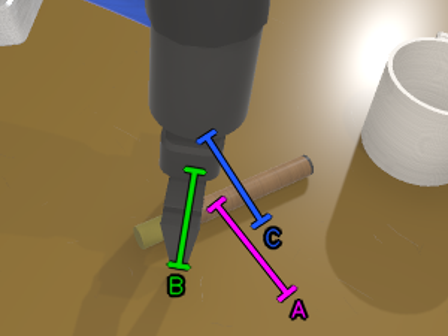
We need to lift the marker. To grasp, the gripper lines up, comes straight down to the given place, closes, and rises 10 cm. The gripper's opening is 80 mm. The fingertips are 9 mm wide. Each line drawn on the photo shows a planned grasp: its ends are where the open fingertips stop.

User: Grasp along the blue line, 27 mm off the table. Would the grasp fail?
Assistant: Yes.
